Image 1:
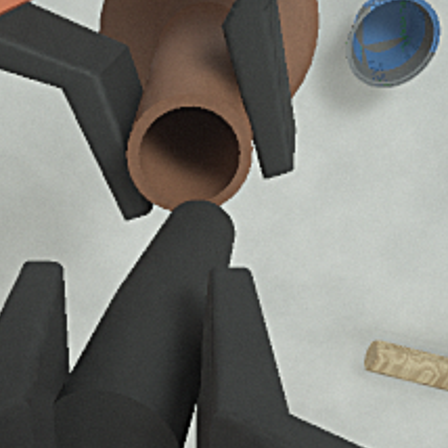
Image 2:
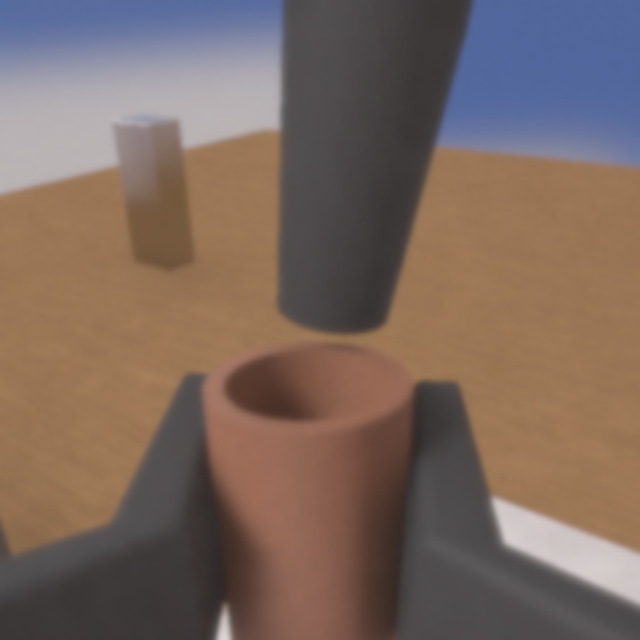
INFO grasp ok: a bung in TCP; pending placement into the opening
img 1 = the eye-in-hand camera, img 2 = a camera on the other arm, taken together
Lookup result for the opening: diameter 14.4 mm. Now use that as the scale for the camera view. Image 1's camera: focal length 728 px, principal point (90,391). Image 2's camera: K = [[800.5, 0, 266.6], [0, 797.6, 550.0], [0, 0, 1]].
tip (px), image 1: (199,232)
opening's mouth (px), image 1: (188,157)
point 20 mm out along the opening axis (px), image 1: (178,225)
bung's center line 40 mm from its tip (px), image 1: (126,407)
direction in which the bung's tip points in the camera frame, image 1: [0.31, -0.64, 0.71]
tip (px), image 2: (332,309)
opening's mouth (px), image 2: (307,382)
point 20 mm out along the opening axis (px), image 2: (300,118)
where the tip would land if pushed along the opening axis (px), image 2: (332,334)
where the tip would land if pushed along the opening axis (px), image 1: (200,224)
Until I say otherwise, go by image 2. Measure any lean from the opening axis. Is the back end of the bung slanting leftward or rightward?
It slants rightward.
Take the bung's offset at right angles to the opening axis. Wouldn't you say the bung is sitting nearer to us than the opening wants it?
No
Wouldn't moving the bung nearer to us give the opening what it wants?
Yes
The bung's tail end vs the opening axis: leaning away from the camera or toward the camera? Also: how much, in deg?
toward, 4°
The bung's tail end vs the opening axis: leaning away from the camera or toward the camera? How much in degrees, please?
toward, 4°
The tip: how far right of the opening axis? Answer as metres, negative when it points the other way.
0.0024
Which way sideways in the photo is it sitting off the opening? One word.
right
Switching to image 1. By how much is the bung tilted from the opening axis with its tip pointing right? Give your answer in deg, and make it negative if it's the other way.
9
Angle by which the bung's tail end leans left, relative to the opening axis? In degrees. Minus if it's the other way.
9
